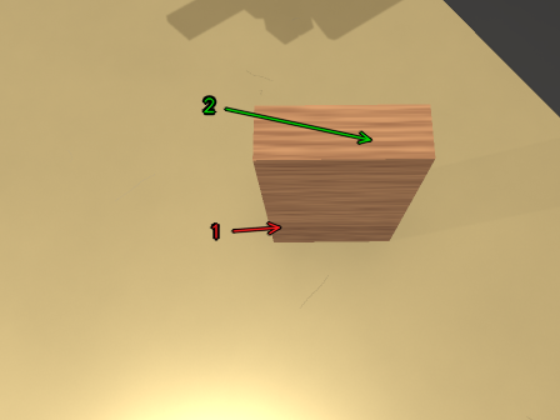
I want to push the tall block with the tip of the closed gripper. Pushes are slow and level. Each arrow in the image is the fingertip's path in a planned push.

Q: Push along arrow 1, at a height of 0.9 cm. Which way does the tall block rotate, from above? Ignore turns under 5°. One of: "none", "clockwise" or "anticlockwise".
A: none
